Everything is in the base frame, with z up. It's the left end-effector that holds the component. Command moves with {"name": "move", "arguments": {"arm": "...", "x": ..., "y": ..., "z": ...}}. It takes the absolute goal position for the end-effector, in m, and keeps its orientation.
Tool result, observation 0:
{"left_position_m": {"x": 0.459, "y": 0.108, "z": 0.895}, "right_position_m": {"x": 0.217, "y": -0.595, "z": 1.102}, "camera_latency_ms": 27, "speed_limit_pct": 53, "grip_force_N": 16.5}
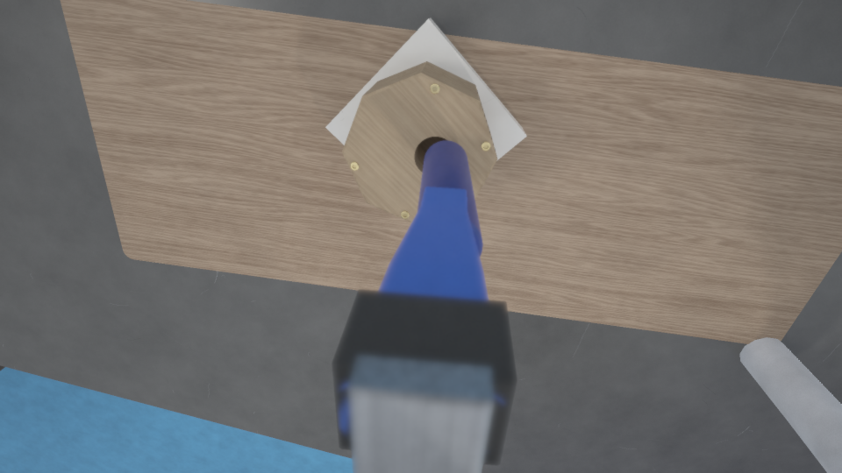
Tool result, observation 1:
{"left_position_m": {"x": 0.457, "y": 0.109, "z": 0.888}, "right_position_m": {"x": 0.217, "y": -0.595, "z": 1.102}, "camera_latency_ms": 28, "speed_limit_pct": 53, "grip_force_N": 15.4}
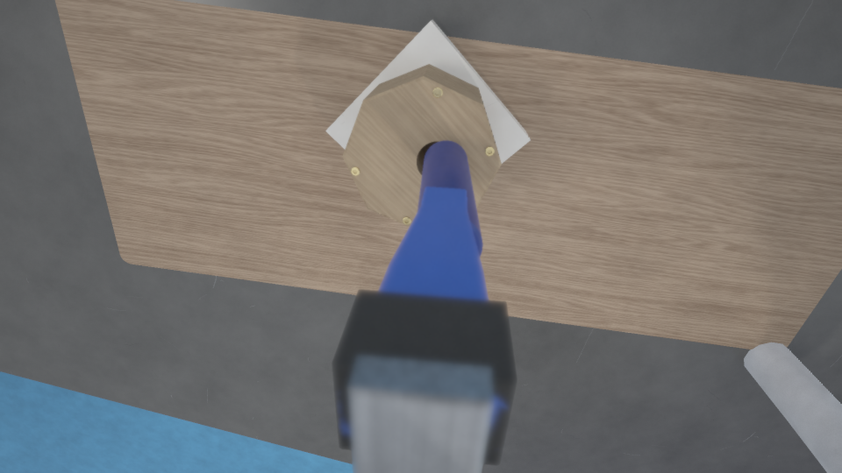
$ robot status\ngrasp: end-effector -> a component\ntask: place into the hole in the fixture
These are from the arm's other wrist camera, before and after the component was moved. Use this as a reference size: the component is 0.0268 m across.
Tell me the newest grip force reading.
15.4 N
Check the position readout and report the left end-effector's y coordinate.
0.109
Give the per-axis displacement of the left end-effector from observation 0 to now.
{"x": -0.002, "y": 0.001, "z": -0.007}
